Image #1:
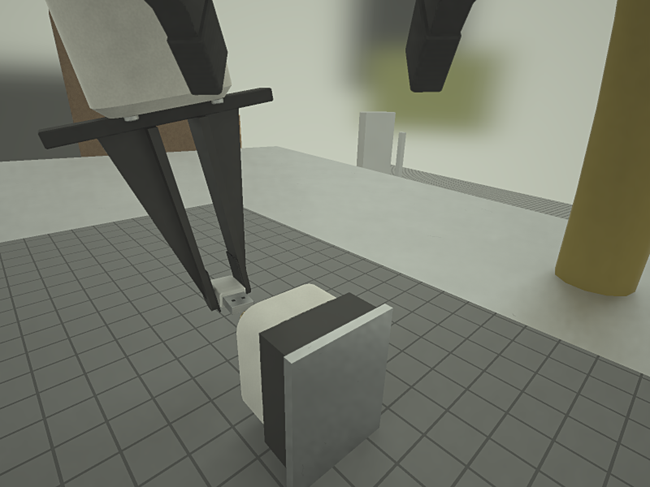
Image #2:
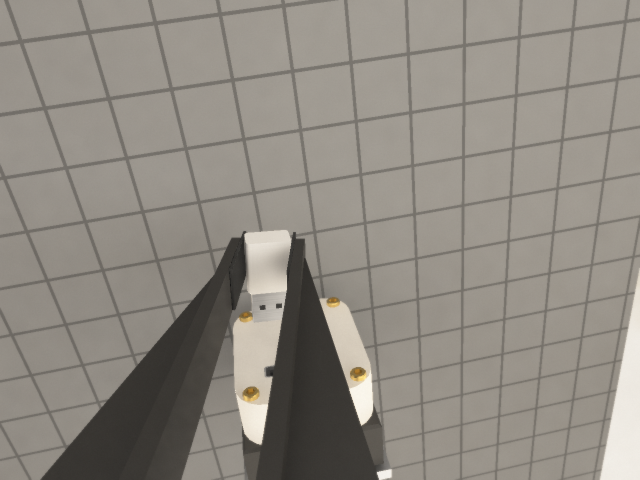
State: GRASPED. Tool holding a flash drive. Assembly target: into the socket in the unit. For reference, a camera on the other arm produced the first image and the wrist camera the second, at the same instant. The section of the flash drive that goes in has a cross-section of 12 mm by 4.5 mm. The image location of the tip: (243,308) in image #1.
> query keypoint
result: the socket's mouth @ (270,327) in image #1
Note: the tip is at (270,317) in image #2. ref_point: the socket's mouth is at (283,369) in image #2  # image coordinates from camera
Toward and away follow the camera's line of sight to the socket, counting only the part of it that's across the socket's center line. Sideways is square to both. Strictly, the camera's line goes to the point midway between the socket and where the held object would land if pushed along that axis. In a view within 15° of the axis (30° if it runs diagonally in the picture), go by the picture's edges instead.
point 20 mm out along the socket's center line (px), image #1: (248,309)
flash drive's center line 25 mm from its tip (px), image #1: (224,287)
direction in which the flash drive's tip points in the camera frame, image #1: [0.59, 0.32, -0.74]
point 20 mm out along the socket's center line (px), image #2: (276,322)
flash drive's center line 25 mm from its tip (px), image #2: (267,250)
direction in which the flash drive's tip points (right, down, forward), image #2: [-0.01, 0.90, 0.44]
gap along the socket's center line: 22 mm
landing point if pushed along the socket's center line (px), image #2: (279,369)
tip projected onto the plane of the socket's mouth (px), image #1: (268,328)

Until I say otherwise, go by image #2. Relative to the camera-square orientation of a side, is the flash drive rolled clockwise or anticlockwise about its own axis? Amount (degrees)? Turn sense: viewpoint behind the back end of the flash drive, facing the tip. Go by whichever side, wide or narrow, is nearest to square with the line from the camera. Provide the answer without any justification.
anticlockwise, 5°

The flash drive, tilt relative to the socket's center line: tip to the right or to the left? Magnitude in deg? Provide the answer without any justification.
left, 6°

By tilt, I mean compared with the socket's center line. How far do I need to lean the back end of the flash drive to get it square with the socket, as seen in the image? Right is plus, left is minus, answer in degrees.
-6°

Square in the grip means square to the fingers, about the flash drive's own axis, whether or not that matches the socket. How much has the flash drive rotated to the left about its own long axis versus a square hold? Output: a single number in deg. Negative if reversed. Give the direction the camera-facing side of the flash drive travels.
-13

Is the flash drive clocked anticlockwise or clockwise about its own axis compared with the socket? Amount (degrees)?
anticlockwise, 2°
